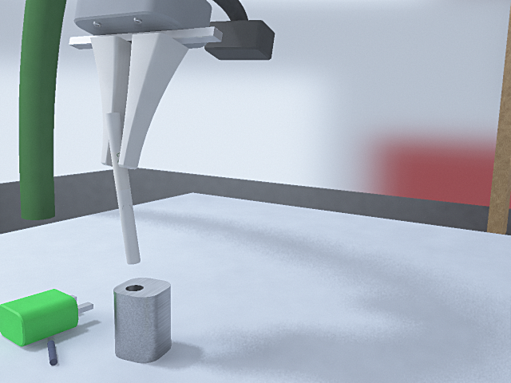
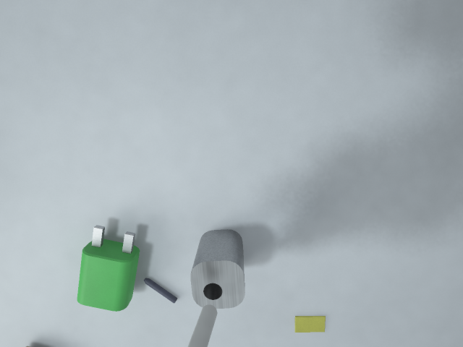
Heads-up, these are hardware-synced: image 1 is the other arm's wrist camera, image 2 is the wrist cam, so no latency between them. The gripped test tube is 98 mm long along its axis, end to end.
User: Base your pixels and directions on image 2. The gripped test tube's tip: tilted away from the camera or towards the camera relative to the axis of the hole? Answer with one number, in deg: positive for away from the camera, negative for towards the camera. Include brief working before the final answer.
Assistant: If it were straight, the gripped test tube would be seen about 39° from end-on
It's seen about 41° from end-on
Its tail end leans 41 - 39 = 2° away from the camera, so its tip points towards the camera
Final answer: -2
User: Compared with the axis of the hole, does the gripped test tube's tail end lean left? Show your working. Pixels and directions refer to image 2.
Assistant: Tip at (209, 310)
20 mm back along its center line: (200, 338)
If it were straight, that would be at (206, 338)
The difference has a component of 5.7 px left
At about 2.04 px/mm, that's 5.7 / 2.04 = 2.8 mm
Its tail end leans asin(2.8 / 20) = 8° that way, so its tip points right
Final answer: Yes
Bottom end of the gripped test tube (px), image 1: (133, 262)
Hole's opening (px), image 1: (134, 288)
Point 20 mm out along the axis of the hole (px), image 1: (134, 259)
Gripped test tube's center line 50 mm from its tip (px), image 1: (123, 187)
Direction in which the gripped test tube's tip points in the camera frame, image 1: [0.11, 0.99, 0.12]
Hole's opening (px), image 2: (212, 291)
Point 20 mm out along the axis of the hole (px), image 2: (209, 314)
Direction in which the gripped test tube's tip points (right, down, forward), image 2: [0.16, -0.24, 0.96]
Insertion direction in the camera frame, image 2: [0.02, -0.23, 0.97]
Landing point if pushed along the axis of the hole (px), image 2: (212, 291)
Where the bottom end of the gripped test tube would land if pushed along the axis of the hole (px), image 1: (134, 288)
